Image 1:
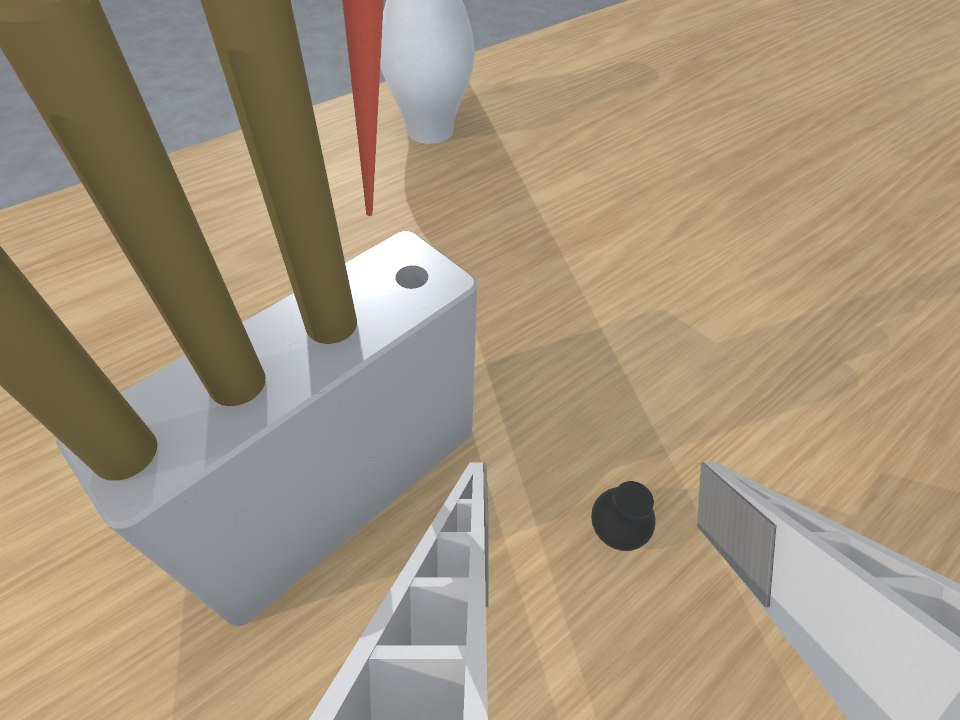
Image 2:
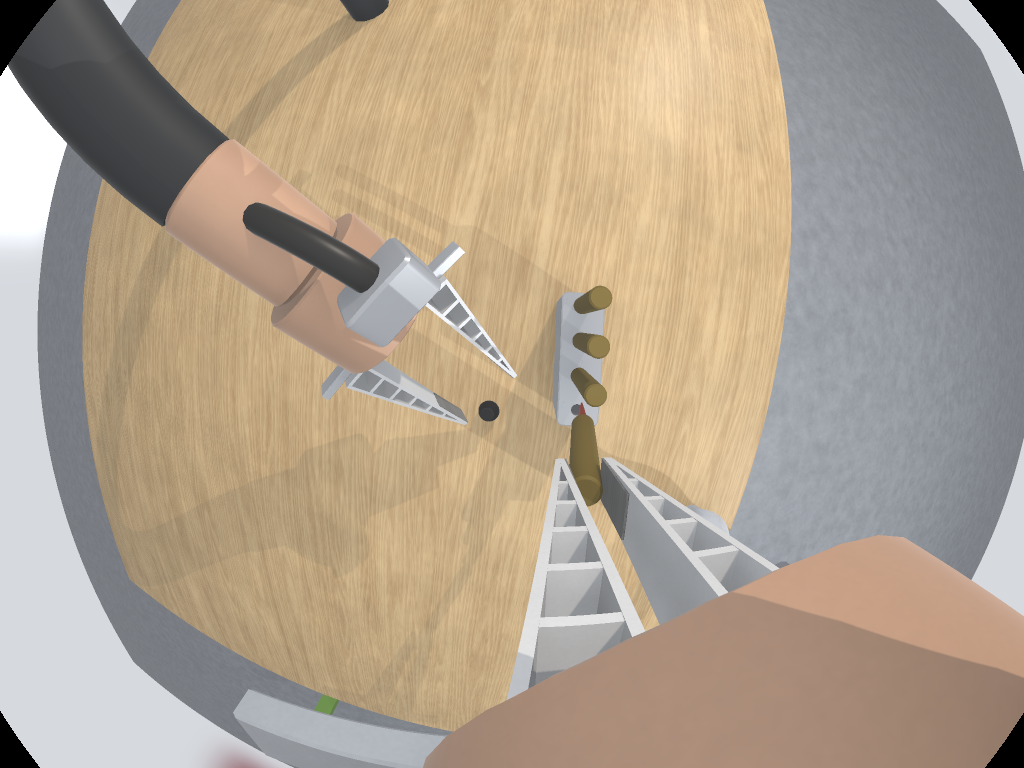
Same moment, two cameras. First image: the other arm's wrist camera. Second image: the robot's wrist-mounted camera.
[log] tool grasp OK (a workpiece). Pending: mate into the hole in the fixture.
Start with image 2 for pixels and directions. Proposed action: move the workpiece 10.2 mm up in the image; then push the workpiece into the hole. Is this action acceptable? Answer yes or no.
No. That move goes the wrong way. Tilt the workpiece's rear end 6.0 degrees right and 2.2 degrees up in the image, pivoting on its tip. Move the workpiece 10.2 mm down in the image. Then guide it straight in.
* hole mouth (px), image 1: (411, 276)
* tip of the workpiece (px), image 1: (369, 213)
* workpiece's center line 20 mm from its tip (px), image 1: (366, 133)
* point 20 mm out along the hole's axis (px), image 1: (406, 215)
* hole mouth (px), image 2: (576, 409)
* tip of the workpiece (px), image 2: (581, 403)
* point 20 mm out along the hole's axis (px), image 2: (579, 416)
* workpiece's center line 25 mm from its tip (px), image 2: (582, 413)
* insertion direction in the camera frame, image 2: [0.06, -0.18, 0.98]
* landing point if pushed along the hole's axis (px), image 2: (577, 396)
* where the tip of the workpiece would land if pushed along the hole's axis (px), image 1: (381, 296)

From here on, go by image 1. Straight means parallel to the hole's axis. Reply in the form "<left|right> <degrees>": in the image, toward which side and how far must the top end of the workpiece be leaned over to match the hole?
left 5.3

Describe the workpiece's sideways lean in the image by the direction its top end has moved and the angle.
Right, 5.3°

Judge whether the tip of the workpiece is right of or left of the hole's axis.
left

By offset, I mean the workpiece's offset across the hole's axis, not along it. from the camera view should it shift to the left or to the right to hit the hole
to the right
